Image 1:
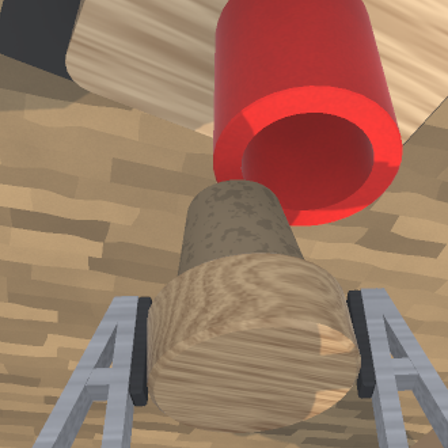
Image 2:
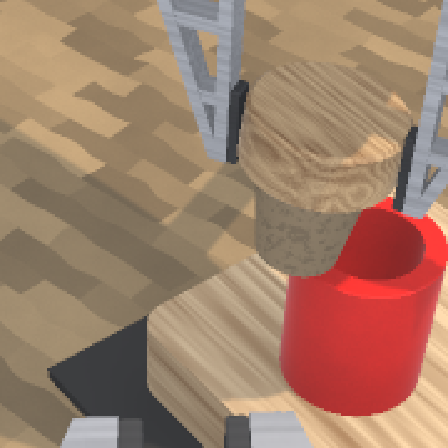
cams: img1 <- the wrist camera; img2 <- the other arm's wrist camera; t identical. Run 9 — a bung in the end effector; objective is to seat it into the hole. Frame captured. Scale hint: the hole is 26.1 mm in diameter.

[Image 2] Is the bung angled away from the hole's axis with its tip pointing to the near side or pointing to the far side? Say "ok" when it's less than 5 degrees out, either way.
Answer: ok
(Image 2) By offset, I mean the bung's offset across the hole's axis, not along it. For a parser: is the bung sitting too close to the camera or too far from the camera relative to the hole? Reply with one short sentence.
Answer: It is too close to the camera.
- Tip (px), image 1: (234, 214)
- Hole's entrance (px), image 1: (307, 165)
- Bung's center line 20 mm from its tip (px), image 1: (244, 290)
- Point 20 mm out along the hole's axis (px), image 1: (316, 243)
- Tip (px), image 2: (296, 247)
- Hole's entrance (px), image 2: (370, 242)
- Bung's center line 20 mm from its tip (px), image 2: (312, 181)
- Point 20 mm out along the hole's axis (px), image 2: (382, 177)
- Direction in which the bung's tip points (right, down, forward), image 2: [-0.12, 0.69, 0.71]
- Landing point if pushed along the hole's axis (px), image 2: (295, 254)
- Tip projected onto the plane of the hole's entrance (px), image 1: (234, 207)
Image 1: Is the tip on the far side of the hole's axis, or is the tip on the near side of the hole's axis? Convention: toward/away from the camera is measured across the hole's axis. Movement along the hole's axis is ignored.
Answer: Far side
